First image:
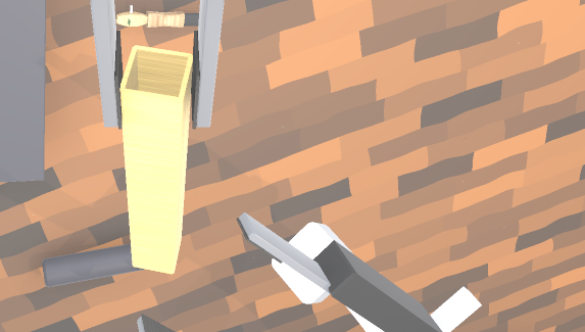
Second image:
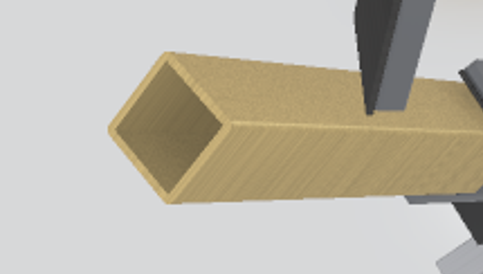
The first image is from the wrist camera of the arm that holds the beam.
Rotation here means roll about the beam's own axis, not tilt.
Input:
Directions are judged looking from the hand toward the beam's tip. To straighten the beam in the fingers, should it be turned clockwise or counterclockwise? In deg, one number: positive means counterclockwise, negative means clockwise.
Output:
11.9
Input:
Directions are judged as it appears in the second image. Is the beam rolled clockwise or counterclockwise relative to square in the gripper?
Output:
counterclockwise
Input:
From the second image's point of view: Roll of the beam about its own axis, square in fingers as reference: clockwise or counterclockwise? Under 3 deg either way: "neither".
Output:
counterclockwise
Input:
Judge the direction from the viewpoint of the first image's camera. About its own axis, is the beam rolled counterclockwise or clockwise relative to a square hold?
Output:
clockwise
